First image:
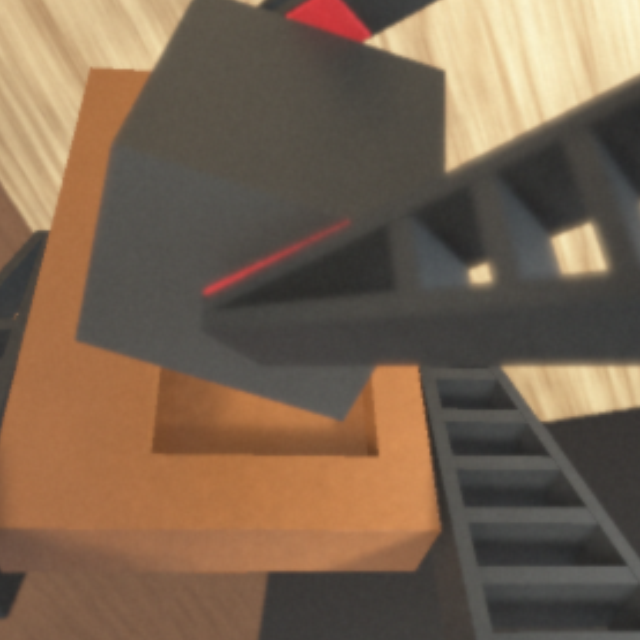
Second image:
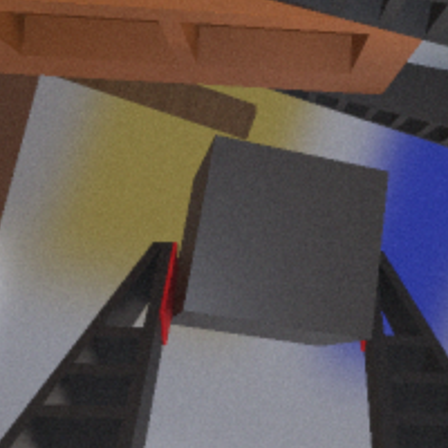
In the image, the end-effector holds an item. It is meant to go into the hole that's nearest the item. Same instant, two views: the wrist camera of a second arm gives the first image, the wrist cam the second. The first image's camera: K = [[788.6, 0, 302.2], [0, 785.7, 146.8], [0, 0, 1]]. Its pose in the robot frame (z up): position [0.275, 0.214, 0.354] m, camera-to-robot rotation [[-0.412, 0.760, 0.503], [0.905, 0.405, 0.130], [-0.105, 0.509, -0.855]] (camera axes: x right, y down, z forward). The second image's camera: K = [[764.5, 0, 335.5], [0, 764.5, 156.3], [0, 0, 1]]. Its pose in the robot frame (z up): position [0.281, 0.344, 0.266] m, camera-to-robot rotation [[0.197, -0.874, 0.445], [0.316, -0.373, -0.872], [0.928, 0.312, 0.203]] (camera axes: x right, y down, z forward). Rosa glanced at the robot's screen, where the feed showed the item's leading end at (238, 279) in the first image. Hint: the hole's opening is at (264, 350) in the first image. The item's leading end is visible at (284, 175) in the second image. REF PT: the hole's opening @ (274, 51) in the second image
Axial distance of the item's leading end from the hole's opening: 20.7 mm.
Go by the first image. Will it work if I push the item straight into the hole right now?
Not yet. Swing the item's back end 11° to the left and 7° toward the viewer, pivoting on its leading end. Twist it 11° anticlockwise, as seen from its back end. Move the item 4 mm to the right and 3 mm away from the viewer. Then push it straight in.
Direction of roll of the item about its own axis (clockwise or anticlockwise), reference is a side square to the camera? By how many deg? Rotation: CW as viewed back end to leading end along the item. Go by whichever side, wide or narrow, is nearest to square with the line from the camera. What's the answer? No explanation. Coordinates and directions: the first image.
4° anticlockwise
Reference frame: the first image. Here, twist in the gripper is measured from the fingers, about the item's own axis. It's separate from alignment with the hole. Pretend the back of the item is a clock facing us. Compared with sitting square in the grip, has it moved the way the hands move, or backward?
It has moved the way the hands move, 12°.
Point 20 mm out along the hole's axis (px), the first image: (275, 265)
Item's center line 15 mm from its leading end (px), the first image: (273, 187)
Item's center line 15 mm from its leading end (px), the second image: (271, 260)
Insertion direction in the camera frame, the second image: [0.04, -0.99, 0.11]
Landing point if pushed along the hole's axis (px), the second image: (289, 58)
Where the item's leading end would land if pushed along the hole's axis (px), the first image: (232, 368)
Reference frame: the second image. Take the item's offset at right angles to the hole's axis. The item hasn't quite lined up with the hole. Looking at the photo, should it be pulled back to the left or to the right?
It should be pulled back to the left.
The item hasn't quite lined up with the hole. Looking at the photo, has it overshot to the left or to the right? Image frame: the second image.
It has overshot to the right.
